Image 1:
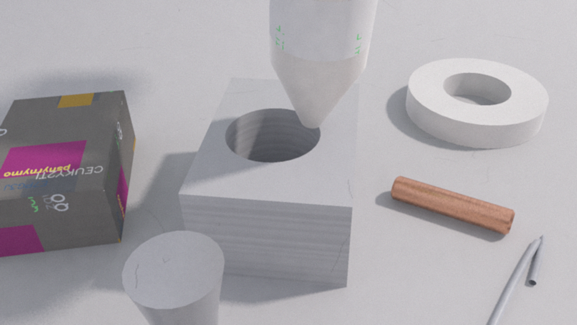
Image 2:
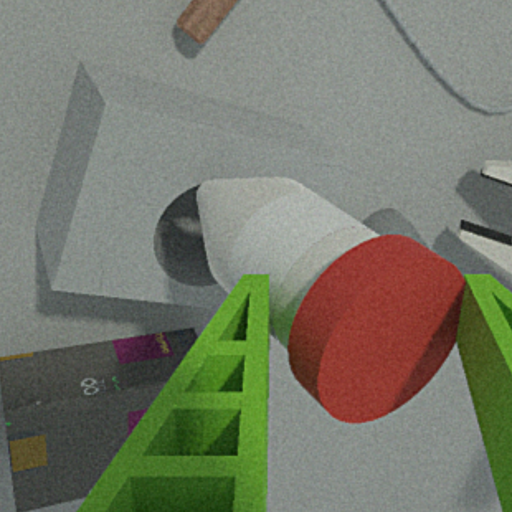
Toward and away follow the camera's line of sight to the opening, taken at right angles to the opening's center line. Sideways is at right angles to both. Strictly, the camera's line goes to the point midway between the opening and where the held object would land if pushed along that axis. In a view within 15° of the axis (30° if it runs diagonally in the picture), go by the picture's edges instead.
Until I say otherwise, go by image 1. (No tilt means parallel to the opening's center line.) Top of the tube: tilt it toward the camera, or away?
Away
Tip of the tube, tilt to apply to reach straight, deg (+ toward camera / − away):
10°
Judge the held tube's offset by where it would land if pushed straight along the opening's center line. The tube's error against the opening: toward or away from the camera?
Away
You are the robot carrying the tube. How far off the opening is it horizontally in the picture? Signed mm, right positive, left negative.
+13 mm
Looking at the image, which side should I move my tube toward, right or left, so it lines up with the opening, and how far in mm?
Left, 13 mm
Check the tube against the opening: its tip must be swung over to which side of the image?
Right
